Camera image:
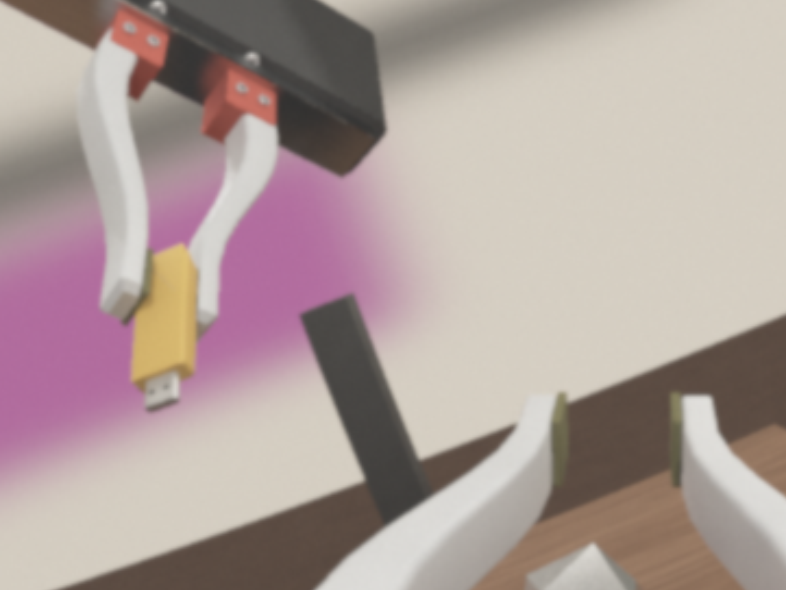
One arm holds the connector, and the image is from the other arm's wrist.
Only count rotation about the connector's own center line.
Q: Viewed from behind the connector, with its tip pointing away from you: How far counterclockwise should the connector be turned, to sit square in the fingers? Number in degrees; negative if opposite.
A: -31

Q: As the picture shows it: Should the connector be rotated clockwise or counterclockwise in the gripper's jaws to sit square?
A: counterclockwise

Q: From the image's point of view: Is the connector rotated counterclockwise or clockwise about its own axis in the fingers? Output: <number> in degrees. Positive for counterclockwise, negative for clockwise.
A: -31

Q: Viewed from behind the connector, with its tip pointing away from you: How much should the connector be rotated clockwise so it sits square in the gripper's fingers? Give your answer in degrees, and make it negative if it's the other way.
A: +31
